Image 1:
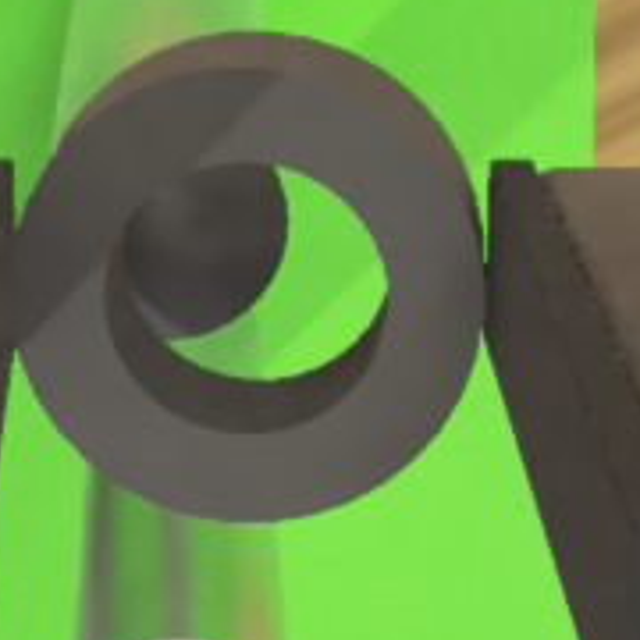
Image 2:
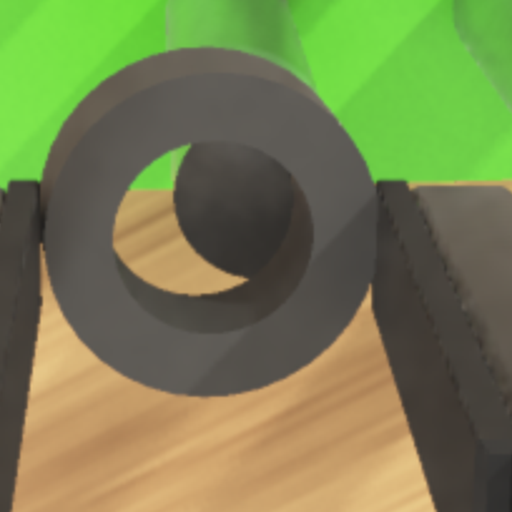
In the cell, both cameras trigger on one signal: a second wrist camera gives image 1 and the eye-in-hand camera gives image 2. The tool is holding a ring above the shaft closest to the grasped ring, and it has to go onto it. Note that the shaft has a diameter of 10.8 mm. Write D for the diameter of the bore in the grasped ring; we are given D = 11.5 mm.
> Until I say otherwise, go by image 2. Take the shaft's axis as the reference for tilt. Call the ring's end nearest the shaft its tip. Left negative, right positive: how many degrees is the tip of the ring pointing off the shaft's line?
-5.4°
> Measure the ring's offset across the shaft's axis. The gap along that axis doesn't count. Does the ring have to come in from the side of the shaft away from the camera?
No
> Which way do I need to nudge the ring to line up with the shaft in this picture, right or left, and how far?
Right, 3.8 mm
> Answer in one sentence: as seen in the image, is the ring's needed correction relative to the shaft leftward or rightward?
Its needed correction is rightward.
